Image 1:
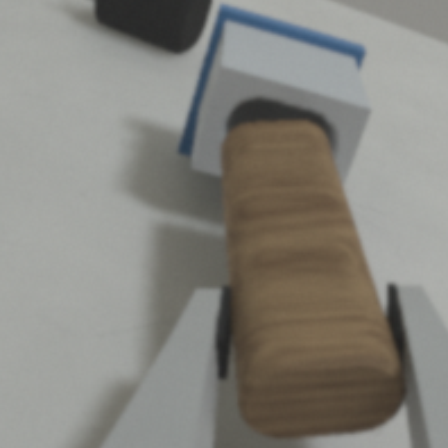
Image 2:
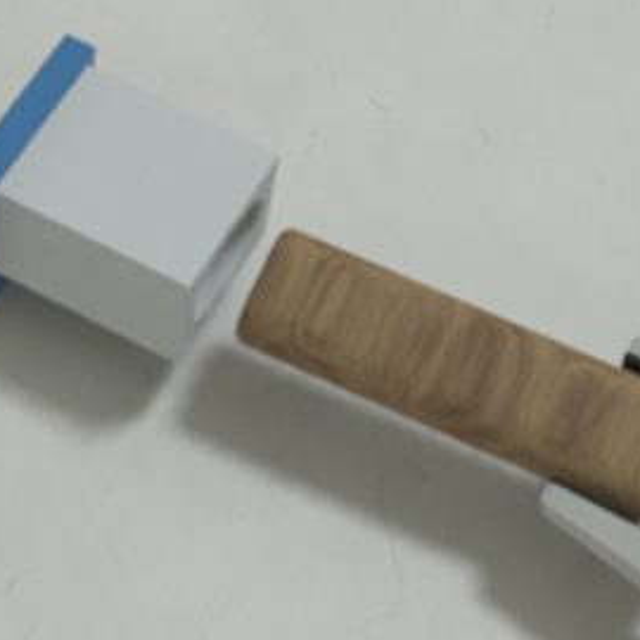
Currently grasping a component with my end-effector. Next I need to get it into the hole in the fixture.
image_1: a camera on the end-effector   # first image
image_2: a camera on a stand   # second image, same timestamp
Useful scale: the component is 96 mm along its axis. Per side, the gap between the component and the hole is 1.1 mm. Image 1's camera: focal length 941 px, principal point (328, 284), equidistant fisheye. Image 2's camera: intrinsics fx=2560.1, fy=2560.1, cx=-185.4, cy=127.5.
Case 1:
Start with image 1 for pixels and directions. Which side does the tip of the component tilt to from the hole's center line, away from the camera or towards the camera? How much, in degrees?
1° towards

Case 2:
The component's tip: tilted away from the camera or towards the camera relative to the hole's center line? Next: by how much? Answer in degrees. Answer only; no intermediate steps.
1° towards

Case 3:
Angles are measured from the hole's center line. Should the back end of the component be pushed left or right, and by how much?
Left, 3°

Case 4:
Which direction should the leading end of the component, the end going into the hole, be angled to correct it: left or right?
right

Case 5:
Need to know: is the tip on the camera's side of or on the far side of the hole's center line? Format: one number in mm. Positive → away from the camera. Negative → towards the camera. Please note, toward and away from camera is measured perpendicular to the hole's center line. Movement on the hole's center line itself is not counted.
-0.6

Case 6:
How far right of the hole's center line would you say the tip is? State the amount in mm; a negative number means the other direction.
-1.6

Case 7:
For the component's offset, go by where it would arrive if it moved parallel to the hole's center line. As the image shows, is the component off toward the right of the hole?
No

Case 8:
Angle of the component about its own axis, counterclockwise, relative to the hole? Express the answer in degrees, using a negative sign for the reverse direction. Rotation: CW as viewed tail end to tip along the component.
+19

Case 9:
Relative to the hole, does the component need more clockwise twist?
Yes.
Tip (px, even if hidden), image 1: (274, 149)
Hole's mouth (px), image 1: (280, 138)
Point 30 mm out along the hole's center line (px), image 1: (284, 189)
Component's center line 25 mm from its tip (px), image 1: (283, 195)
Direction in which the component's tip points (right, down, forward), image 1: [-0.13, -0.52, 0.85]
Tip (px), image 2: (259, 282)
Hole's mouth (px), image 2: (228, 259)
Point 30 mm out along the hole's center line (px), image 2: (364, 326)
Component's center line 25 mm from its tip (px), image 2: (376, 333)
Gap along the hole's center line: 8.0 mm
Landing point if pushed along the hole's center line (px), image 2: (224, 265)
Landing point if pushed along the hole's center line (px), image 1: (273, 137)
